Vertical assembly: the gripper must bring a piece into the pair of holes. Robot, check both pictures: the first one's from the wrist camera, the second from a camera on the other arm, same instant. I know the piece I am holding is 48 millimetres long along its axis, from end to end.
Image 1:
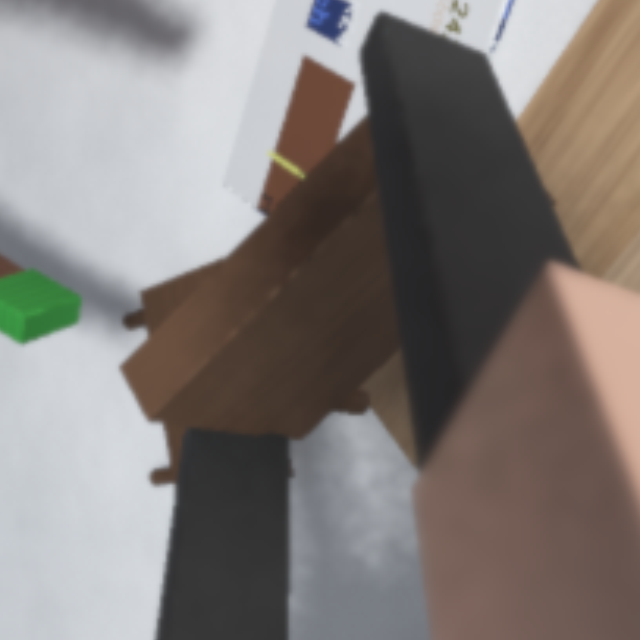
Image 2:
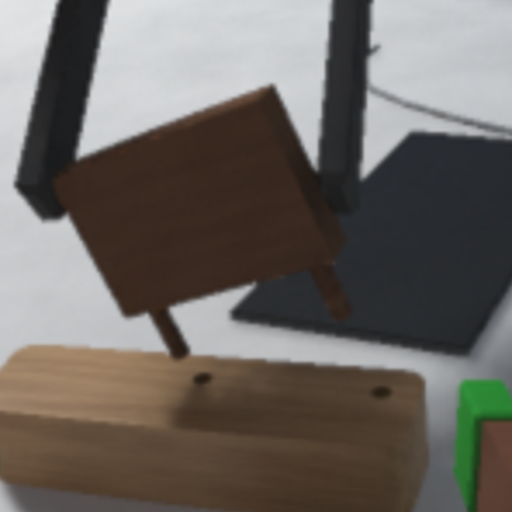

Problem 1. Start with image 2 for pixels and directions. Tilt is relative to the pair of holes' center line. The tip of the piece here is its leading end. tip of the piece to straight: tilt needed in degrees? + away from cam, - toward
+7°
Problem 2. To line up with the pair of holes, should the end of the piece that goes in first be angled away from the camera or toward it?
away
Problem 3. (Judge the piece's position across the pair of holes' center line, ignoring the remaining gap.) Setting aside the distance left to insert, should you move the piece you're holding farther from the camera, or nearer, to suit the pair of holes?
Nearer
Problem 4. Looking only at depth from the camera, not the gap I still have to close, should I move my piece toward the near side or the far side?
Toward the near side.
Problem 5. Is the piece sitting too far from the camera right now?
Yes
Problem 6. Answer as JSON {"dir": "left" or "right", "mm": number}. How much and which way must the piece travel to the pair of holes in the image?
{"dir": "right", "mm": 5}
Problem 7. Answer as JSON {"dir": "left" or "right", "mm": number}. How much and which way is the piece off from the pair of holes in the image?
{"dir": "left", "mm": 5}
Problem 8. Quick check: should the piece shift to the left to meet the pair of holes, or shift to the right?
It should shift to the right.
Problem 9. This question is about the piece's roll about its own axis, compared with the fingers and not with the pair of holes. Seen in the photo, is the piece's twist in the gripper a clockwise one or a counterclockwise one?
It's a clockwise twist.
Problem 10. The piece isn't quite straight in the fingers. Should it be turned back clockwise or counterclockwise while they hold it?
It should be turned back counterclockwise, 9 degrees.
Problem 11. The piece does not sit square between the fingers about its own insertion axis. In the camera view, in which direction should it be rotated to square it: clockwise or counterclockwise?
Counterclockwise
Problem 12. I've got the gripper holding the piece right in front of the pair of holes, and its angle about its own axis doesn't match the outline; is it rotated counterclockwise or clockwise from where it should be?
It's rotated 2° clockwise from where it should be.
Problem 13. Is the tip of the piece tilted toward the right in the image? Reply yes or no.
yes
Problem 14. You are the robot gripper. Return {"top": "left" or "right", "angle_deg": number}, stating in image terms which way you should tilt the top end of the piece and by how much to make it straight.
{"top": "right", "angle_deg": 18}
